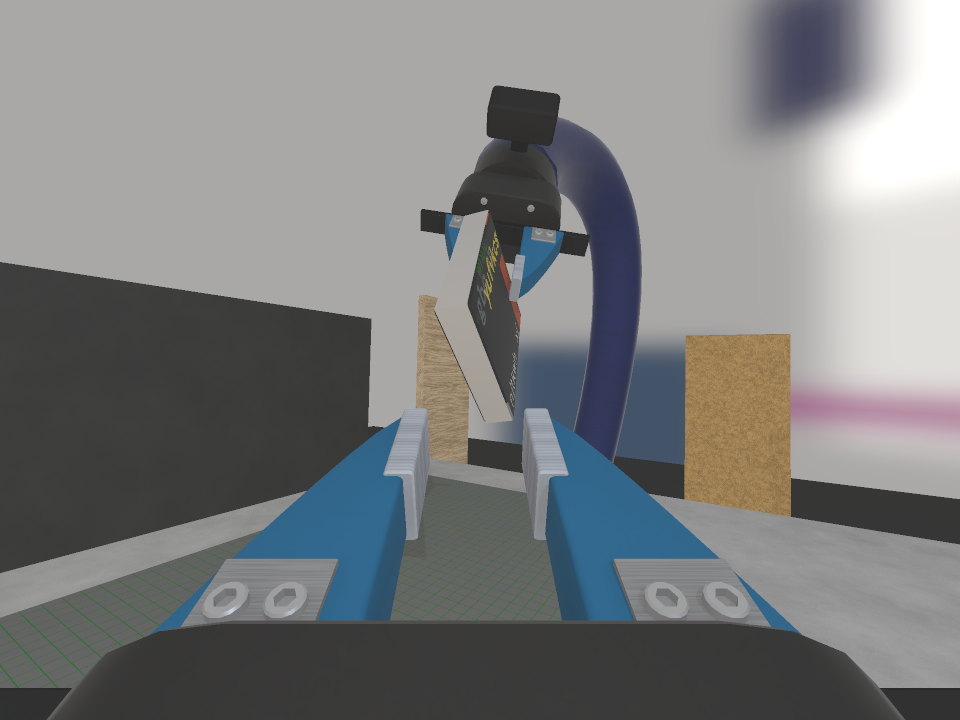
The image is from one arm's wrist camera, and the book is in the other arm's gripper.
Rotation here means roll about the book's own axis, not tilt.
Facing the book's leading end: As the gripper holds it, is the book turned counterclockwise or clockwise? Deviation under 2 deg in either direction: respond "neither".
Counterclockwise

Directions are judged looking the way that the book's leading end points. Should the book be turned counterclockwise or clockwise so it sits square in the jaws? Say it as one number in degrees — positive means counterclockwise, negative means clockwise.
23

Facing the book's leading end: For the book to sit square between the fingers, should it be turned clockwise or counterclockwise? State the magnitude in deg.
23 deg clockwise

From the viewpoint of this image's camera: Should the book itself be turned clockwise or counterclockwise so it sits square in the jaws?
Clockwise
